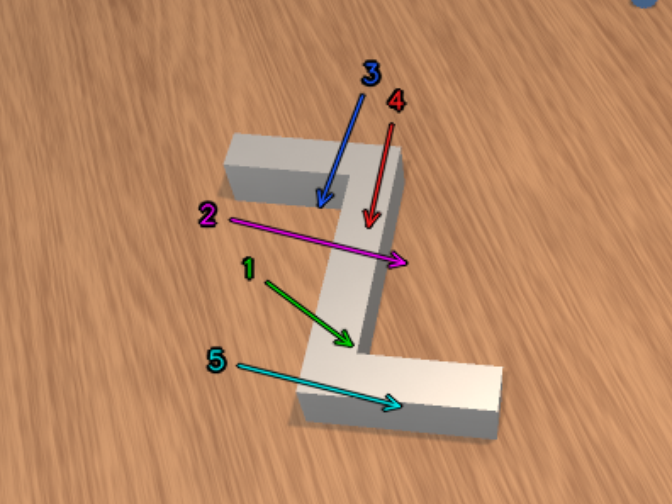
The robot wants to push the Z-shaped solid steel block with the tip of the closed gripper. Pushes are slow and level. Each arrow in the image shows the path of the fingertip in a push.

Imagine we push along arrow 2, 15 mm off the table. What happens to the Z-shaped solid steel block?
It slides, and turns clockwise by about 15° (seen from above).

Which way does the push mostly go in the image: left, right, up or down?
right

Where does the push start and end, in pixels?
From [231, 219] to [404, 263]
